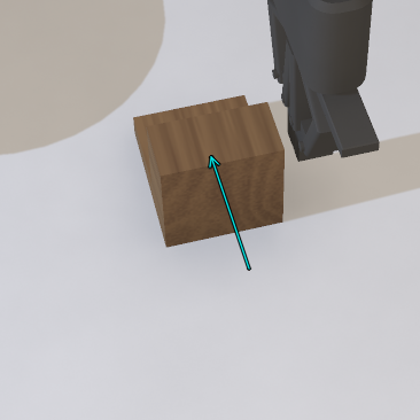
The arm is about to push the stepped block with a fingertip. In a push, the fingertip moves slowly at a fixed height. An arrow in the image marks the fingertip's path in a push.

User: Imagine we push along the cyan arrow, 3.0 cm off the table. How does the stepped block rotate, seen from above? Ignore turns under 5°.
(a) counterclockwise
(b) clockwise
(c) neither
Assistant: c
